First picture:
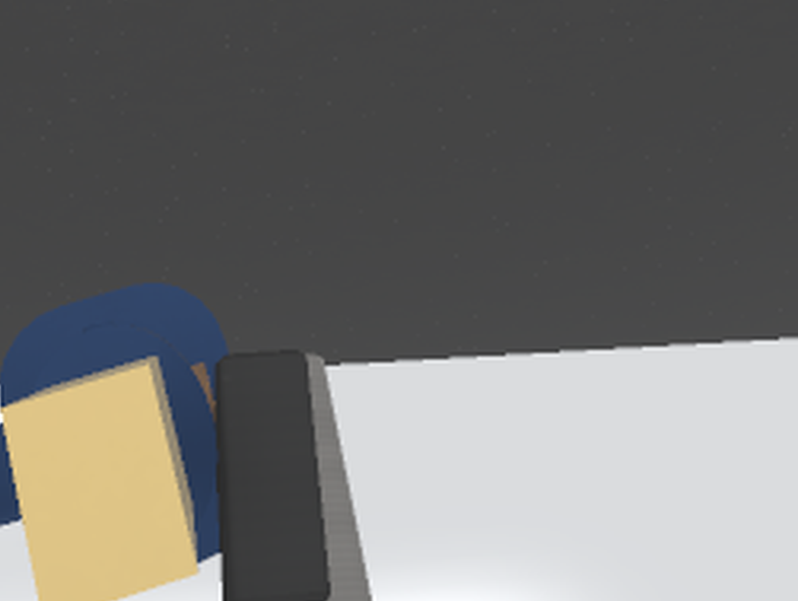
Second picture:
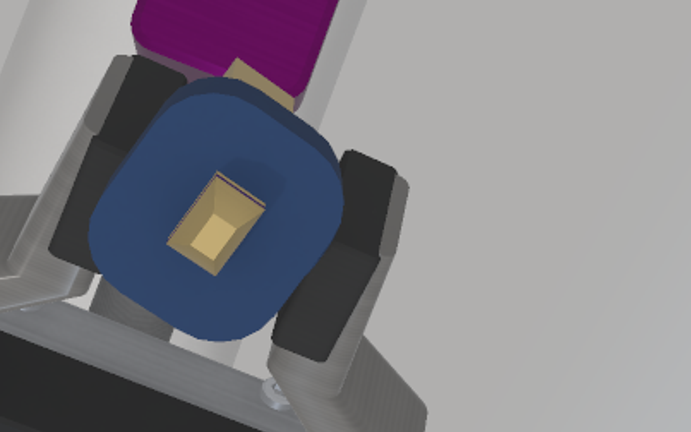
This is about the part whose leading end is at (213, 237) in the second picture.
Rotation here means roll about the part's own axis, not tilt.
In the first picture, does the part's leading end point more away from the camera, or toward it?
Away

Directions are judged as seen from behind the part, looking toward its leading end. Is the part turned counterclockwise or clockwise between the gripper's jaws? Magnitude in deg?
Counterclockwise, 12°

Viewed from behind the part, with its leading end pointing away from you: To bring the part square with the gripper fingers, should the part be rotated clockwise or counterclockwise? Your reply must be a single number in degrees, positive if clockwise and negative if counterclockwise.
12
